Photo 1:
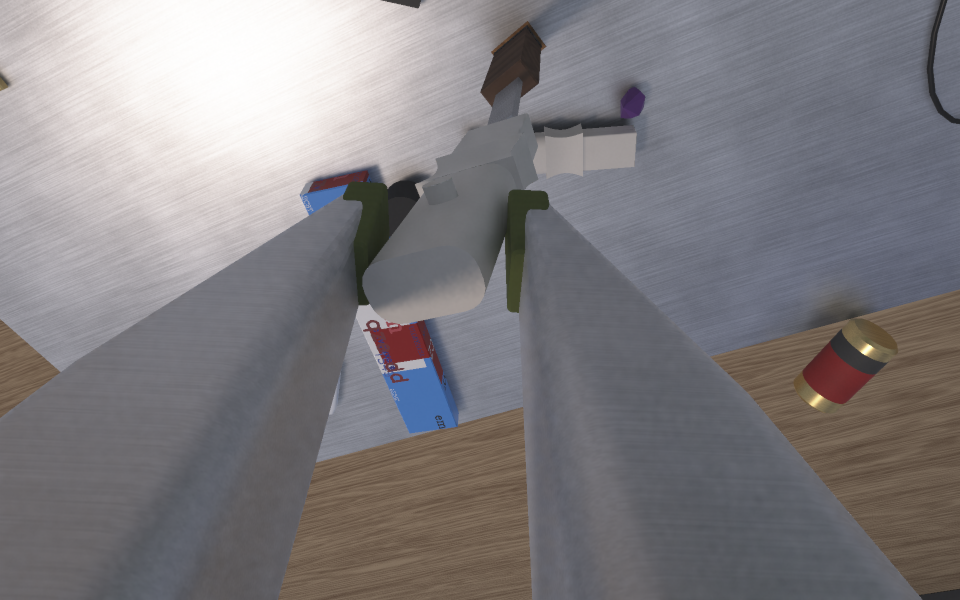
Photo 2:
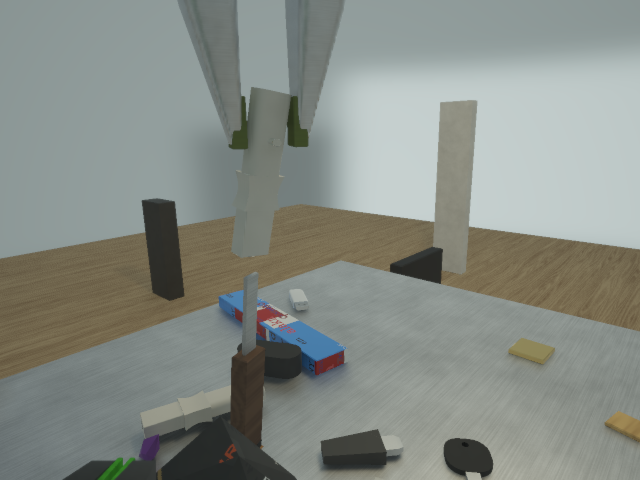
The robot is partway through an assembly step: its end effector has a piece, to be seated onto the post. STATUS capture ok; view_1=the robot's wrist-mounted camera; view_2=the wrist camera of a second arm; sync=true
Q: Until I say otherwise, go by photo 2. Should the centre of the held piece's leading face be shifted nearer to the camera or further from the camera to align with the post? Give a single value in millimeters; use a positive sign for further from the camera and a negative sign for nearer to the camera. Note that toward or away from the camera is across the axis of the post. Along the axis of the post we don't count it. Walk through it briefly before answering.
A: Photo 2: leading end at (249, 253), post at (251, 274)
Photo 1: leading end at (502, 139), post at (500, 129)
Let g be the gap along the axis, d the offset away from photo 2's camera, and s the offset to the right in photo 2
s ≈ -1.0 mm
In photo 2 it looks 10.4 mm out along the axis: 0.93 g + 0.37 d = 10.4
In photo 1 it looks 2.3 mm out along the axis: 0.3 g + 0.95 d - 0.08 s = 2.3
Solving: g = 11.7 mm, d = -1.4 mm
Answer: 1.4

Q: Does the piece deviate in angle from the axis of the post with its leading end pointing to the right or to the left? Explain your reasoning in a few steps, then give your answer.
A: Leading end at (249, 253)
50 mm back along its center line: (263, 152)
If it were straight, that would be at (252, 151)
The difference has a component of 10.5 px to the right
At about 2.17 px/mm, that's 10.5 / 2.17 = 4.8 mm
Its rear end leans asin(4.8 / 50) = 6° that way, so its leading end points to the left
Answer: left

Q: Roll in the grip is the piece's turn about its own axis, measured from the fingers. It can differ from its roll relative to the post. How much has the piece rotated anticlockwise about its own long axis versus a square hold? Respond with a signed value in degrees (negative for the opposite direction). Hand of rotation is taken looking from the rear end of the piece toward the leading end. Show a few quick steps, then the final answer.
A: Across its leading end, its midline runs from (235, 254) to (263, 251)
Square in the fingers, that would run from (233, 252) to (265, 253)
So it's rolled about 22° anticlockwise
Answer: 22

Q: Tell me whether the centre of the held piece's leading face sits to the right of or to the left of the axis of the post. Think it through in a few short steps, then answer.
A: Leading end at (249, 253), post at (251, 274)
Gap along the axis ≈ 11.8 mm
Pushed straight on, it lands at (249, 275)
Its miss has a component of 2.0 px to the left
Scale that way ≈ 1.99 px/mm
Offset = 2.0 / 1.99 = 1.0 mm
Answer: left

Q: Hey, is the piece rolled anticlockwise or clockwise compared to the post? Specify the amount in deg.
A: 20° clockwise
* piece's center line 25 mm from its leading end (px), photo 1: (485, 171)
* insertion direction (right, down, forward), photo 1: [0.09, -0.54, 0.84]
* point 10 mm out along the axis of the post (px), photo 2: (251, 255)
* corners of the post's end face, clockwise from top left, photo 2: (245, 276), (255, 271), (256, 272), (247, 277)
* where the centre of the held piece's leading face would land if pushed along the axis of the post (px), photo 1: (505, 125)
